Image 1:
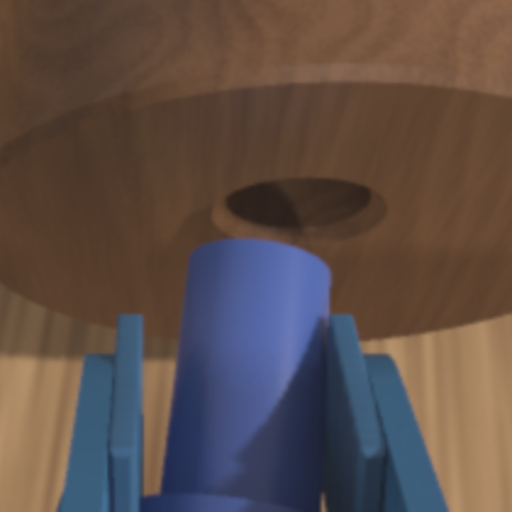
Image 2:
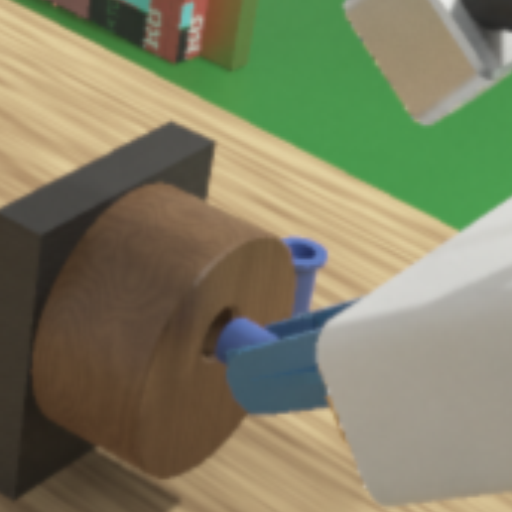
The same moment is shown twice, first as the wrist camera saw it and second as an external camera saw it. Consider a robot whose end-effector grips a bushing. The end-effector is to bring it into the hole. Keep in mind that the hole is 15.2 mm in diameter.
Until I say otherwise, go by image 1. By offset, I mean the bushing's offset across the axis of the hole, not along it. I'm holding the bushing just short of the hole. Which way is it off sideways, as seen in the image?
Left.
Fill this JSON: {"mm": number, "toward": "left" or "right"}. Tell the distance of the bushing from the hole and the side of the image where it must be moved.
{"mm": 4.4, "toward": "right"}
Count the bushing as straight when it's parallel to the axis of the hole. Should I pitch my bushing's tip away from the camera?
No.
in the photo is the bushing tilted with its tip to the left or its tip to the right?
right
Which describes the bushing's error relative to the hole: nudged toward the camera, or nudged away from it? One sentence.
It's nudged toward the camera.
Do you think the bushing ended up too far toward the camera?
Yes
